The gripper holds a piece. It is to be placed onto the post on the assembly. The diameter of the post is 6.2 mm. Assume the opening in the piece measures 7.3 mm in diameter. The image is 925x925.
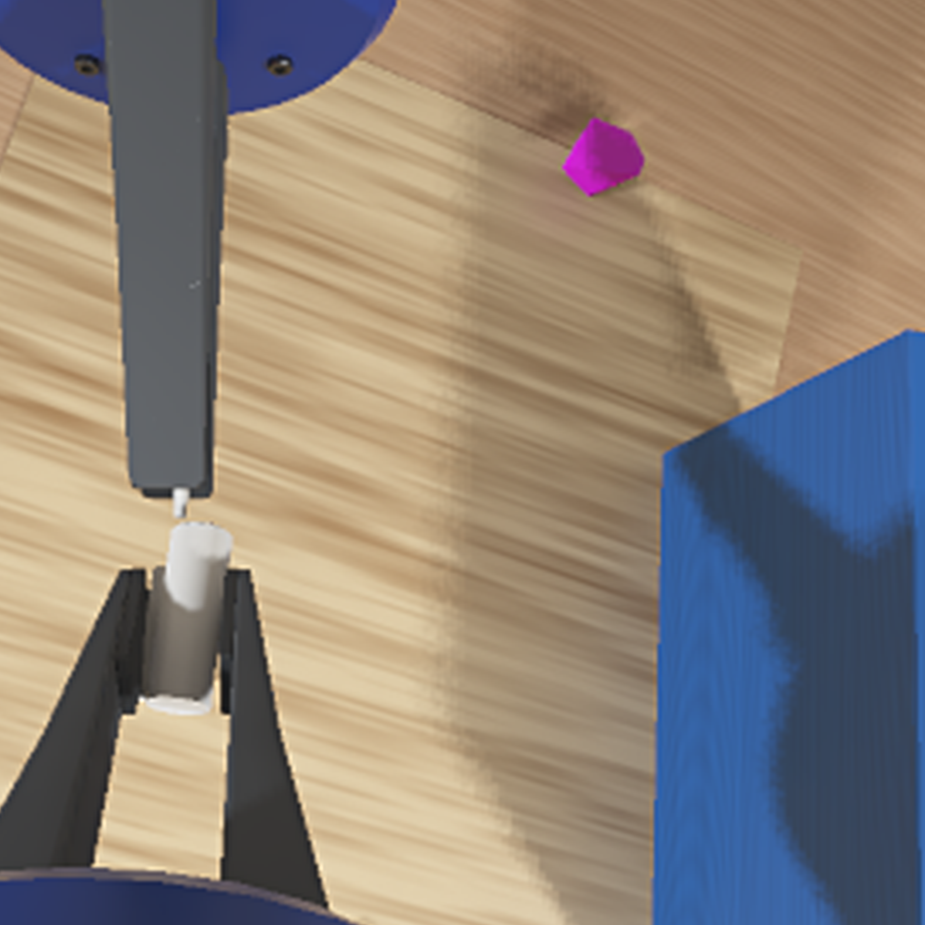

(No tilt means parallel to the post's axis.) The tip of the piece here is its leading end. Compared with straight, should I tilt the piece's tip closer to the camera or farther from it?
Closer to the camera.
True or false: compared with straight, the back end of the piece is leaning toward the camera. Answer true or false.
true
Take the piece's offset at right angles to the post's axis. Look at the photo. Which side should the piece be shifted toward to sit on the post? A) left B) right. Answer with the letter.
A
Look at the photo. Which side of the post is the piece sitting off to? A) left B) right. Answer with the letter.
B
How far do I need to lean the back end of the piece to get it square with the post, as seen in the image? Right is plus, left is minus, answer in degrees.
7°
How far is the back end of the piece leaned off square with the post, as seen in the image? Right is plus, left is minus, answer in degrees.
-7°
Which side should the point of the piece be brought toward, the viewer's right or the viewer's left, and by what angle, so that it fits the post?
The viewer's left, 7°
